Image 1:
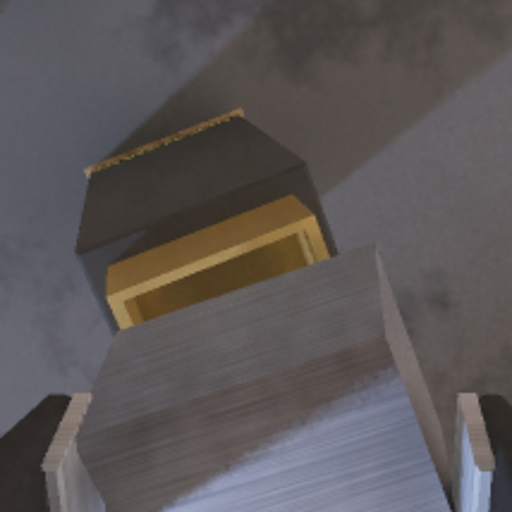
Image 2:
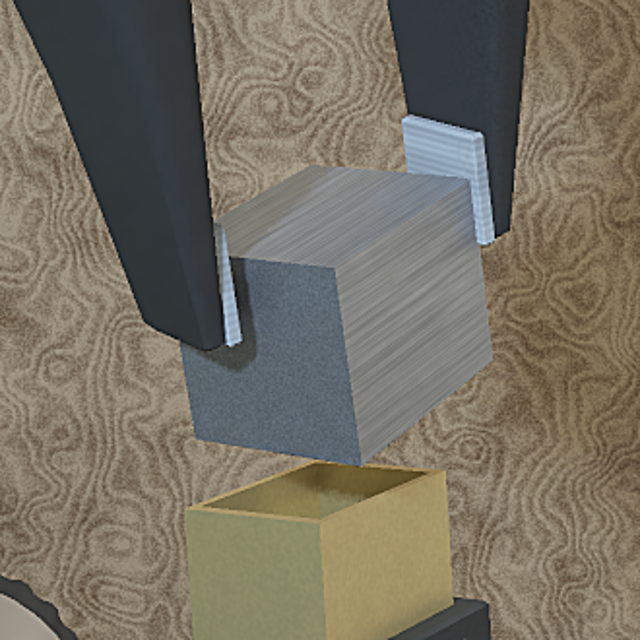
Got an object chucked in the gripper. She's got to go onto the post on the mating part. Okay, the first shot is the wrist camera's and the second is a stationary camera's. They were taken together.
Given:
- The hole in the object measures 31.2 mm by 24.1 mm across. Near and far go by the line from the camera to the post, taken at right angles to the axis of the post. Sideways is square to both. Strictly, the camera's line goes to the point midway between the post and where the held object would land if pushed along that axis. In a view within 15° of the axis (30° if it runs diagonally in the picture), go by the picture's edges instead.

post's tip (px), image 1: [241, 331]
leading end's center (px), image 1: [282, 378]
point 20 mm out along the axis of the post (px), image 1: [259, 375]
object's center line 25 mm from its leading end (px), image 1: [273, 483]
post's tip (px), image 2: [318, 489]
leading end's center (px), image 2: [348, 400]
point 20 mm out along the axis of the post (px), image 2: [308, 345]
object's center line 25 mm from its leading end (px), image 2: [324, 229]
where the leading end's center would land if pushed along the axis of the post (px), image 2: [354, 487]
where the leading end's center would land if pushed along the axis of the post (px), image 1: [269, 351]
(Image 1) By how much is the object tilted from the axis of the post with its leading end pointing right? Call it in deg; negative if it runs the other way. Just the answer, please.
13
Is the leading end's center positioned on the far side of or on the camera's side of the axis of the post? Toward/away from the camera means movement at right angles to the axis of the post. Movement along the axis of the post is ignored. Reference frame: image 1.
far side
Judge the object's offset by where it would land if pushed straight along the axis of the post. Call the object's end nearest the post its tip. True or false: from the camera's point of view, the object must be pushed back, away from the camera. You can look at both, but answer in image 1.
False
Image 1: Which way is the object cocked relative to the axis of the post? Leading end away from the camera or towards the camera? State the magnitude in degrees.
towards, 4°
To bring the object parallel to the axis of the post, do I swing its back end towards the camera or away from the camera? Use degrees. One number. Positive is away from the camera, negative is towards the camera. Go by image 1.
-4
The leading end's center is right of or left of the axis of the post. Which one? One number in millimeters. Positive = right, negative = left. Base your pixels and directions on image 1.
2.4
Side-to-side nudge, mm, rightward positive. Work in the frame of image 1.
-2.4 mm
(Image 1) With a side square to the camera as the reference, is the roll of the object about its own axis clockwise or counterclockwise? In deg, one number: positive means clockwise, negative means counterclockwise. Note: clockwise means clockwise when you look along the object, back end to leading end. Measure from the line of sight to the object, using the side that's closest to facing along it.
-25
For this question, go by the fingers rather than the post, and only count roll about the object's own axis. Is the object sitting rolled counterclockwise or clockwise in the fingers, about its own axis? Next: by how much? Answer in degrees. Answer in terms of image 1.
counterclockwise, 20°
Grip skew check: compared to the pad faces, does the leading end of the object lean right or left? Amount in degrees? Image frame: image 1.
0°
